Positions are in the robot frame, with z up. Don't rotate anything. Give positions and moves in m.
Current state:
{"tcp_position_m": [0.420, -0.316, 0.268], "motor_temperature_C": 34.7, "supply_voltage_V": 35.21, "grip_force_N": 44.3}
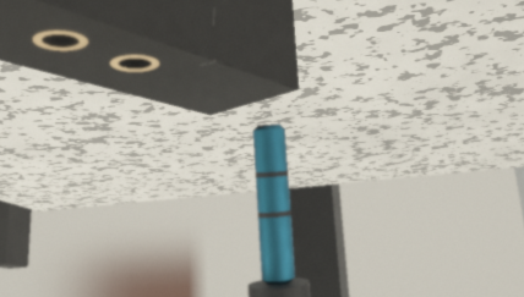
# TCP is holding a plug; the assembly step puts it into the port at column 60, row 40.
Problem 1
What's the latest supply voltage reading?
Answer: 35.21 V
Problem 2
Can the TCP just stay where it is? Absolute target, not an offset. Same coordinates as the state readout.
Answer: [0.420, -0.316, 0.268]
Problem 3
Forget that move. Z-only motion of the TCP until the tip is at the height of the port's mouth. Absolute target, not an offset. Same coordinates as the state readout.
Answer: [0.420, -0.316, 0.254]
